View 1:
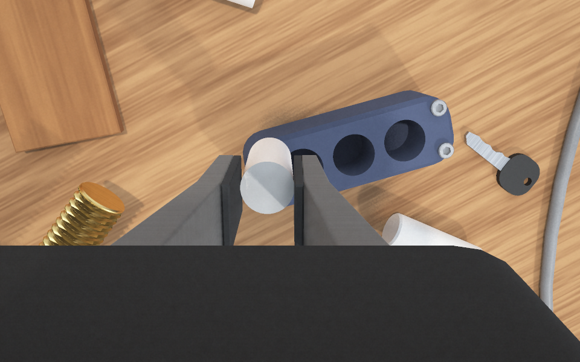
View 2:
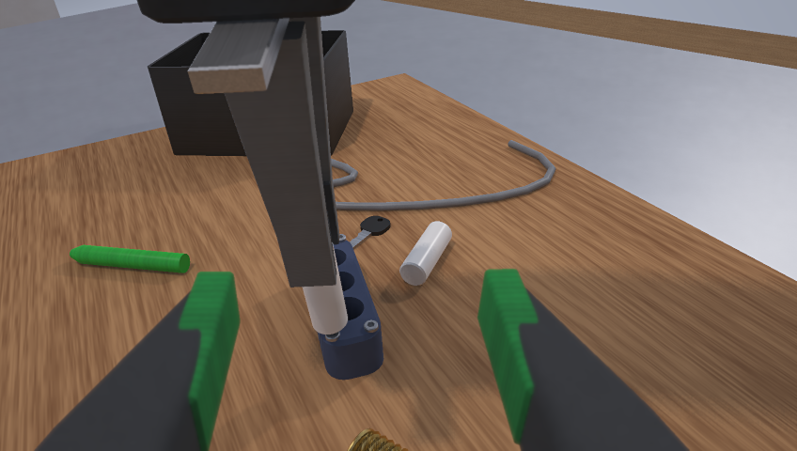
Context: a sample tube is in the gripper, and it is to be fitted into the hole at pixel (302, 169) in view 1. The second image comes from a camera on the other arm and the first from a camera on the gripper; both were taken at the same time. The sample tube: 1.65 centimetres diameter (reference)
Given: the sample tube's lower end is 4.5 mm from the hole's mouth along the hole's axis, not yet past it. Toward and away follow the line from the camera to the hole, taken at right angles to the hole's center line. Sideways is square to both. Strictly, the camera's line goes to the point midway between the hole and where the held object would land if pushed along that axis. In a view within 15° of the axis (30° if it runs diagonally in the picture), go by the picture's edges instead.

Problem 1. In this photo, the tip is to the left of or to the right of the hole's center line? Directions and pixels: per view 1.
left
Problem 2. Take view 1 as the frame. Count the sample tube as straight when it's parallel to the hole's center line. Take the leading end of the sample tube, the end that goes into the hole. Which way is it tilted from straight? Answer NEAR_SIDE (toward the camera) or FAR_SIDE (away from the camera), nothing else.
FAR_SIDE
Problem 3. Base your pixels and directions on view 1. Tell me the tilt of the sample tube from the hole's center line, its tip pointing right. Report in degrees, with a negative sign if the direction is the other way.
5
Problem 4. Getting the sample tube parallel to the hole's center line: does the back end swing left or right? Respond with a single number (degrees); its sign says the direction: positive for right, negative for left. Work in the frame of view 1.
5
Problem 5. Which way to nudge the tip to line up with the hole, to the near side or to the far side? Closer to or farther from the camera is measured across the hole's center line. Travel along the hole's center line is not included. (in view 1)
far side
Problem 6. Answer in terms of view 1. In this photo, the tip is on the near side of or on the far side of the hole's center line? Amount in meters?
near side, 0.011 m
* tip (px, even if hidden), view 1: [269, 158]
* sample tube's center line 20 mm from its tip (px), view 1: [268, 169]
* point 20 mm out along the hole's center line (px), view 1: [310, 183]
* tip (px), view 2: [330, 321]
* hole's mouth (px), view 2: [346, 308]
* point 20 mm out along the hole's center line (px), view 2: [342, 276]
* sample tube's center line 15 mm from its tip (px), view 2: [325, 299]
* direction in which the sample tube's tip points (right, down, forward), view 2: [0.07, 0.77, 0.64]
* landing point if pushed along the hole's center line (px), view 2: [331, 328]
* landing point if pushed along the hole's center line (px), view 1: [268, 155]
